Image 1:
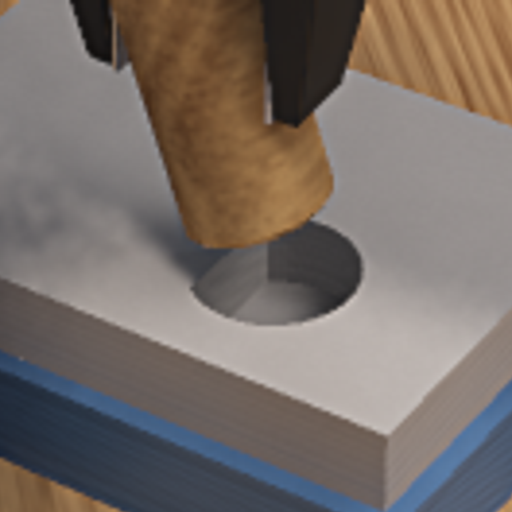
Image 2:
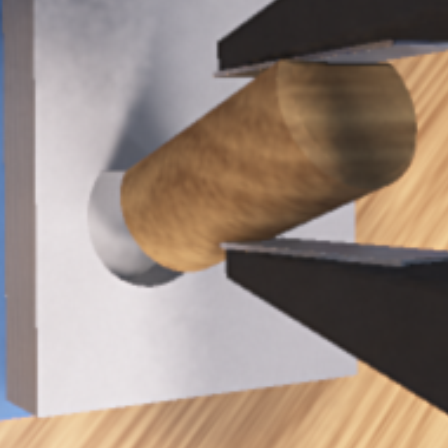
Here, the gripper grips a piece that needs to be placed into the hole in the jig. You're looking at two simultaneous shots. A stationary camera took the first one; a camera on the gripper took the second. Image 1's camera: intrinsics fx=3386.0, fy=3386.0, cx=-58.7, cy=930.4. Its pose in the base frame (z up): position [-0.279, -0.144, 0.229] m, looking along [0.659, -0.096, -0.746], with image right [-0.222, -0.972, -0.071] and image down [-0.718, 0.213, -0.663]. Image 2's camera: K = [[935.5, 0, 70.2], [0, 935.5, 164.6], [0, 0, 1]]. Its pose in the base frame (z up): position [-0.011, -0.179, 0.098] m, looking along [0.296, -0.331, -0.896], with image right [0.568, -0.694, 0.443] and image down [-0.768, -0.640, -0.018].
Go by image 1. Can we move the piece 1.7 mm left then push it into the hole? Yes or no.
No. That move goes the wrong way. Swing the piece's tail end 15.8 deg right and 10.4 deg closer to the camera, pivoting on its tip. Move the piece 1.7 mm right. Then guide it straight in.
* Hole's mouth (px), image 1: (274, 270)
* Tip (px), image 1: (260, 212)
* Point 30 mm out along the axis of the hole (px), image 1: (275, 51)
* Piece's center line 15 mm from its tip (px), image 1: (224, 95)
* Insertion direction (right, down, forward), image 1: [0.07, 0.66, 0.75]
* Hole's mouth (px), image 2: (150, 215)
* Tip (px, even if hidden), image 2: (175, 208)
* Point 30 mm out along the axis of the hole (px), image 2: (285, 223)
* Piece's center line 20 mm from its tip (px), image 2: (261, 158)
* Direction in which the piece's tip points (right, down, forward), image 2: [-0.41, 0.34, 0.85]
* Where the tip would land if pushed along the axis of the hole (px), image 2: (143, 207)
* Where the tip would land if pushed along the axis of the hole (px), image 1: (260, 272)
